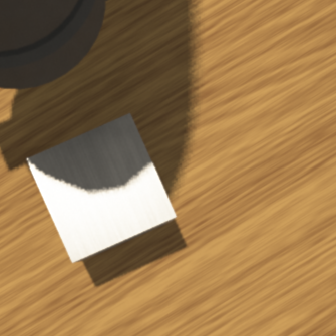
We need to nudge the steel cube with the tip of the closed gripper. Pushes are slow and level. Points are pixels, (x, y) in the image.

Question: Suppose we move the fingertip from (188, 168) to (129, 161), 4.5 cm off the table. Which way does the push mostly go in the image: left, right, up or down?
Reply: left

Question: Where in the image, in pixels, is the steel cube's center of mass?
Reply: (104, 192)

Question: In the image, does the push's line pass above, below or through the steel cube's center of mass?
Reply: Above it

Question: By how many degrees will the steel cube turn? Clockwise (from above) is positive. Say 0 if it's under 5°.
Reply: -13
